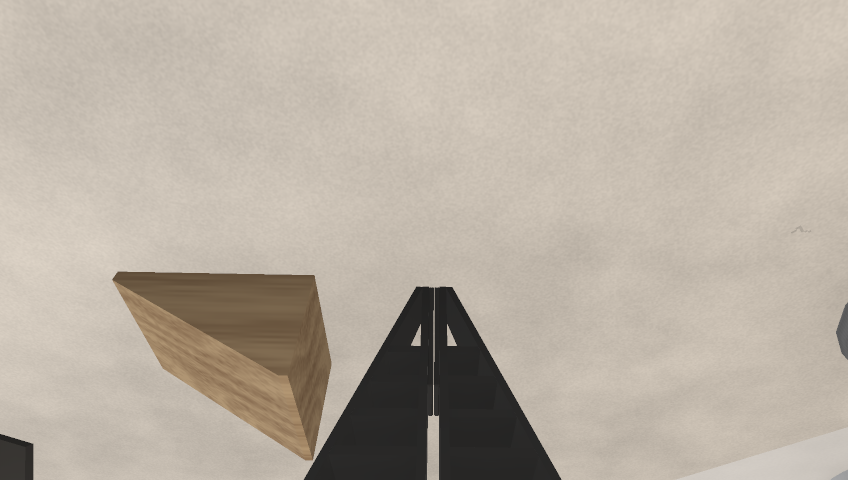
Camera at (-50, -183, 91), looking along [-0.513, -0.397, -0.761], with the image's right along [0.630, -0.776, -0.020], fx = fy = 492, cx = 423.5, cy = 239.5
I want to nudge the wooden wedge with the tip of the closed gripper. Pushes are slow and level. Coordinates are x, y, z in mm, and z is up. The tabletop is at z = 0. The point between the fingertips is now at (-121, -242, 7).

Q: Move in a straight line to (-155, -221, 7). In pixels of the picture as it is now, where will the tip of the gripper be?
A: (293, 333)

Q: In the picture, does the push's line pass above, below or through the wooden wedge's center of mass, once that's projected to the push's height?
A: Through it

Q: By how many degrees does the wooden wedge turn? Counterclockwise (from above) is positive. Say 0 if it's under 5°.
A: 0
